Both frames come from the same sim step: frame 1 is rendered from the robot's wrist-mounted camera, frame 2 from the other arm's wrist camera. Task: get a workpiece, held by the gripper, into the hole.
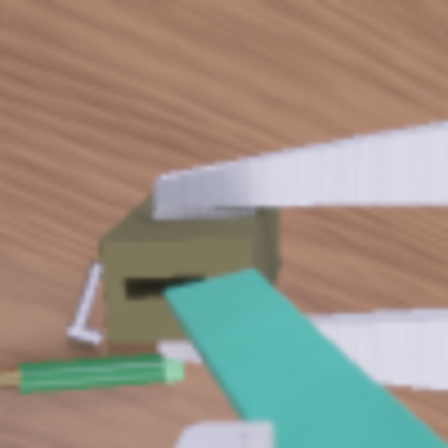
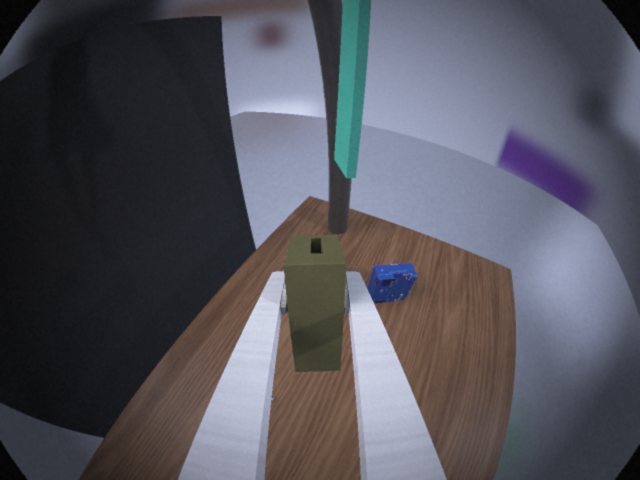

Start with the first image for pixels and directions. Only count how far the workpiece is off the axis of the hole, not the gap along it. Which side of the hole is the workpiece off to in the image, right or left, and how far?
Right, 14.2 mm

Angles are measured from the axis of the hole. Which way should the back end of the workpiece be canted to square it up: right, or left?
It should be canted left.

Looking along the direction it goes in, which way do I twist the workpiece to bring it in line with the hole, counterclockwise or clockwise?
Twist it 8.0° clockwise.

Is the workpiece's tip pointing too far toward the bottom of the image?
Yes

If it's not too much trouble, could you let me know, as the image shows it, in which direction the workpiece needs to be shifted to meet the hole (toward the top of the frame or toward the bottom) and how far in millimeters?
Toward the bottom of the frame, 9.0 mm

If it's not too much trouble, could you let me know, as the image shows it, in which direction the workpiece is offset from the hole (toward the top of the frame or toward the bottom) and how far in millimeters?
Toward the top of the frame, 9.0 mm

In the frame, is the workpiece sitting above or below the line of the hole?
Above
